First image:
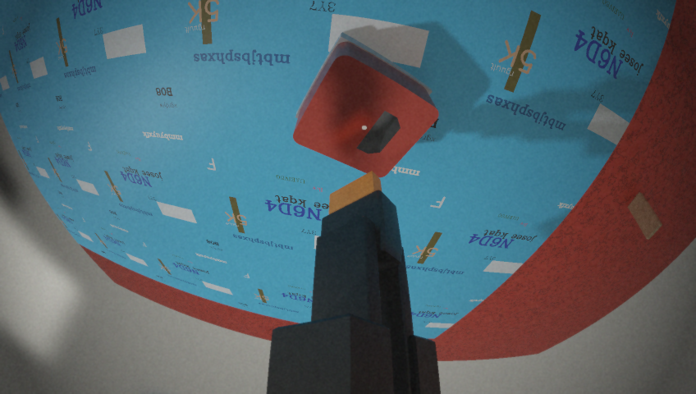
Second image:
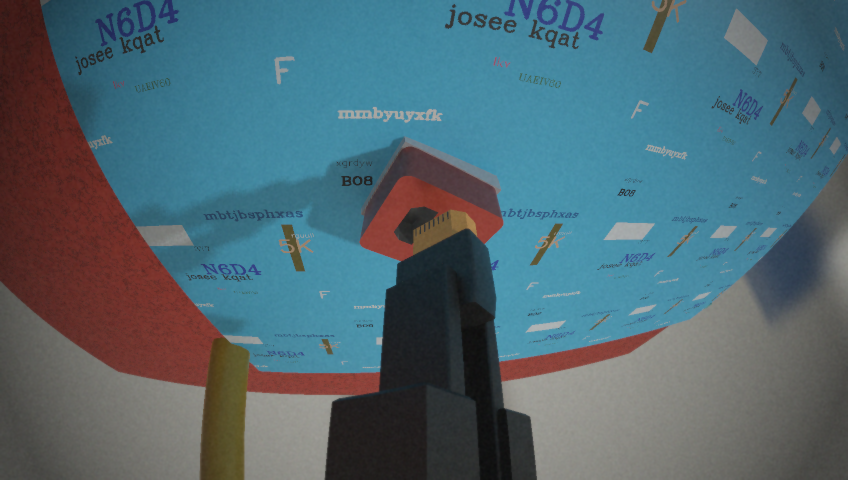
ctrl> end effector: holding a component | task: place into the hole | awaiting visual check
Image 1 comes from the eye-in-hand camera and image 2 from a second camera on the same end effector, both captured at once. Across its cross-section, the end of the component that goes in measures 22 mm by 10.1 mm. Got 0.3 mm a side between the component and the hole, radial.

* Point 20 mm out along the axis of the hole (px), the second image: (412, 262)
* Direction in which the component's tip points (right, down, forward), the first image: [0.00, -0.74, 0.68]
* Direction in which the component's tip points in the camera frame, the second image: [0.00, -0.74, 0.68]
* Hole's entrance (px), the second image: (413, 225)
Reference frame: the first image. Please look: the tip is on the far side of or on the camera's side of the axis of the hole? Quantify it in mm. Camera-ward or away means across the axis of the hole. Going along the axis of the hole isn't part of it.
Far side, 14.4 mm
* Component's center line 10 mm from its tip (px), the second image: (441, 249)
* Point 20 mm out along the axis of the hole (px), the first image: (385, 165)
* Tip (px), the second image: (440, 227)
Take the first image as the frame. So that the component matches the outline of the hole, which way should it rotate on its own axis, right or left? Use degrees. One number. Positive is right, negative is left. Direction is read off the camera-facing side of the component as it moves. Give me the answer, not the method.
-21.9
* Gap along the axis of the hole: 17.2 mm
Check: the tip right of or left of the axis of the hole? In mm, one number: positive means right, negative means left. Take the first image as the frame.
-11.9
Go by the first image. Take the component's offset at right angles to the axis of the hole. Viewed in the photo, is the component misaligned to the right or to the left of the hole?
Left
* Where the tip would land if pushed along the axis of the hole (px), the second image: (438, 195)
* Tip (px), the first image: (357, 189)
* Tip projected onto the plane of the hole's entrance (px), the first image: (356, 162)
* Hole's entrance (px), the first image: (380, 135)
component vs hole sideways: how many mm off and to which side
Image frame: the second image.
10.1 mm, right
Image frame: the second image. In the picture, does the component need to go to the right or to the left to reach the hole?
It needs to go to the left.
